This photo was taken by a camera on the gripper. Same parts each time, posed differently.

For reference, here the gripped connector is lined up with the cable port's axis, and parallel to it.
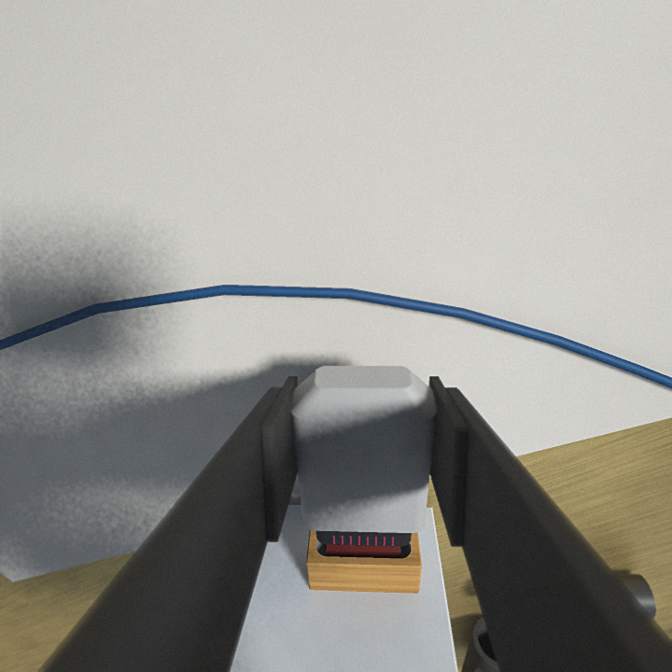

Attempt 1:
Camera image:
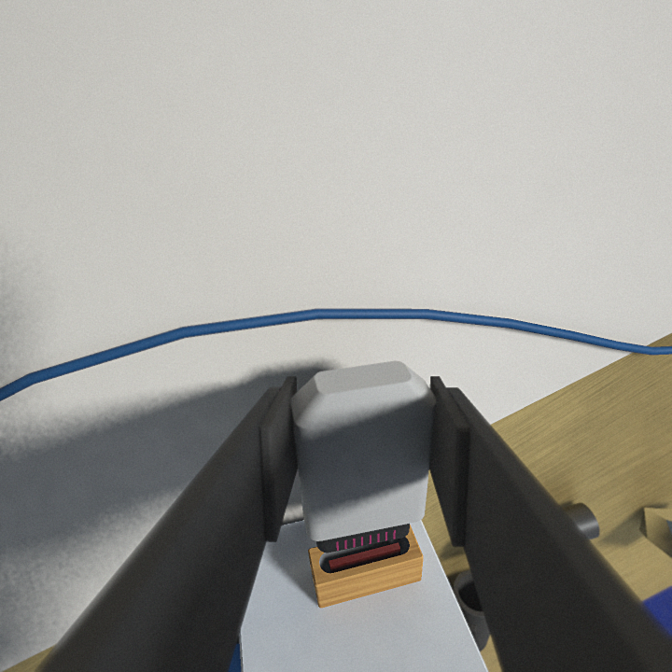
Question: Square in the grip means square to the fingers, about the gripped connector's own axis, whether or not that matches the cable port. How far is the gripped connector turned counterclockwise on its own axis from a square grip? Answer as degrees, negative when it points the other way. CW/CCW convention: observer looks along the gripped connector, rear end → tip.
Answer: 14
